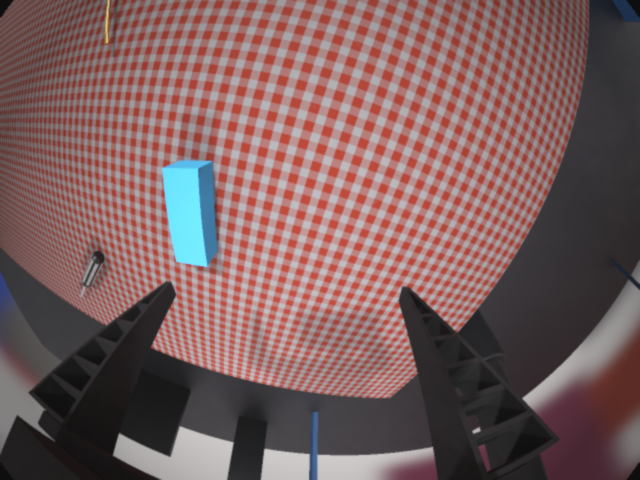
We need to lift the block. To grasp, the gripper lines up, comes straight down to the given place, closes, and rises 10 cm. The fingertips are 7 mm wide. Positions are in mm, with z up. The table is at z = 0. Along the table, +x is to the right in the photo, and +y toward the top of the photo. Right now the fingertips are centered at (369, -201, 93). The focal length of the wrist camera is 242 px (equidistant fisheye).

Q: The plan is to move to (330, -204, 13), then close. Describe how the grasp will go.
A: A finger hits the block on the way in.

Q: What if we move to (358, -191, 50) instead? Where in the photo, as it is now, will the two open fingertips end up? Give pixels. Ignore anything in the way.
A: (188, 224) and (360, 224)

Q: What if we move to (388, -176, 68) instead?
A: (218, 208) and (432, 209)
